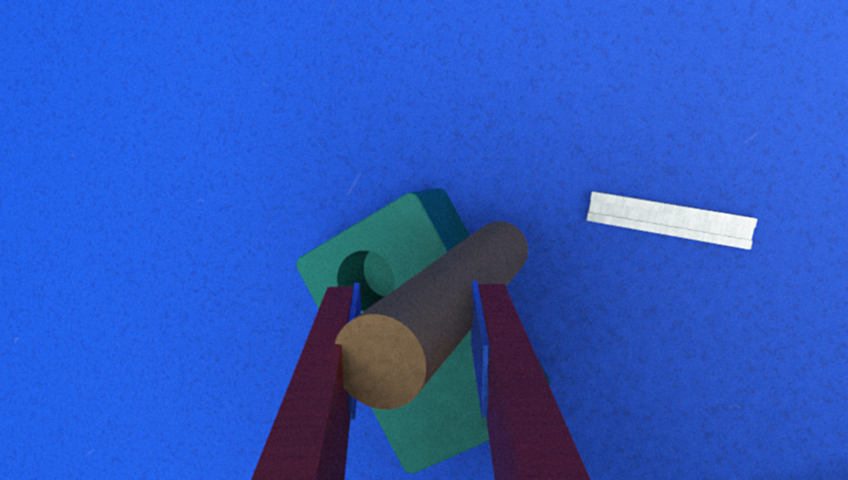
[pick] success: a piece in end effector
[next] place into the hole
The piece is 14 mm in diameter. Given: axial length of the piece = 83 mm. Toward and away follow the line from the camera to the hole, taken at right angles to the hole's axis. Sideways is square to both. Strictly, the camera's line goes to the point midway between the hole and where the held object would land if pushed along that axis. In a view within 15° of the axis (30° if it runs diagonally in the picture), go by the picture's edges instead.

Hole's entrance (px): x=365, y=281
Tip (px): x=500, y=249
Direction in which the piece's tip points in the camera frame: [0.32, -0.17, 0.93]
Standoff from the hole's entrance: 5.2 mm
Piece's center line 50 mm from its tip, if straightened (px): x=445, y=284
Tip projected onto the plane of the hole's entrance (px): x=504, y=246
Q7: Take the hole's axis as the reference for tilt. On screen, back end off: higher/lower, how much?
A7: Lower, 3°
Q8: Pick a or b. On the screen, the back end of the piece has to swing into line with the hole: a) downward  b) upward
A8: b
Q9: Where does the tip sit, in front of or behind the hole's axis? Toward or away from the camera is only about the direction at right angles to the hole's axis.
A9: In front
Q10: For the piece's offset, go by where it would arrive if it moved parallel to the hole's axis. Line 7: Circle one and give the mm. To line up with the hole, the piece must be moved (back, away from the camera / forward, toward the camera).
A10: Back, away from the camera, 38.9 mm
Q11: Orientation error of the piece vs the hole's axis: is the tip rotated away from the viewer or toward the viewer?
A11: Toward
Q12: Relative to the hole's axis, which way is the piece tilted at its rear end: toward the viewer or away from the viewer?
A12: Away
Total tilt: 4°
